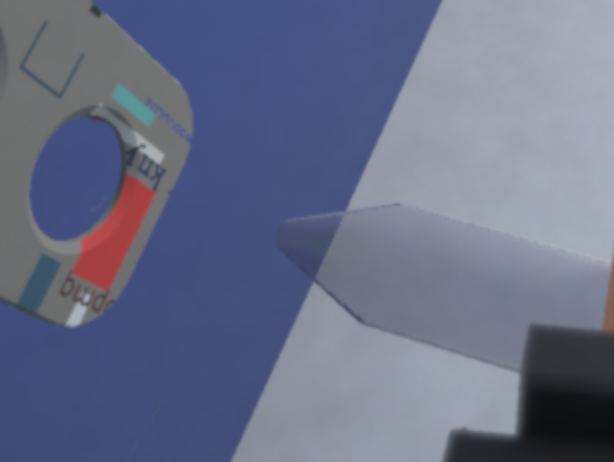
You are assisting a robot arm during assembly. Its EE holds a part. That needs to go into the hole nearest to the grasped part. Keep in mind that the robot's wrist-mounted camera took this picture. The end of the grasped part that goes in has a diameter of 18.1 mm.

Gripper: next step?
It's lined up and straight, so push it straight in.
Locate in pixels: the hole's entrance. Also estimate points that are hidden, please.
[86, 180]
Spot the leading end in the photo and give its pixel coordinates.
[284, 234]
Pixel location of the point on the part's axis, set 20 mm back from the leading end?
[408, 271]
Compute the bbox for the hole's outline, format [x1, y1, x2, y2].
[35, 116, 132, 244]
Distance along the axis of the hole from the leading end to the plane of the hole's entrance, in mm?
33.9 mm
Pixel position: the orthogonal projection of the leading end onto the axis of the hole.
[284, 232]
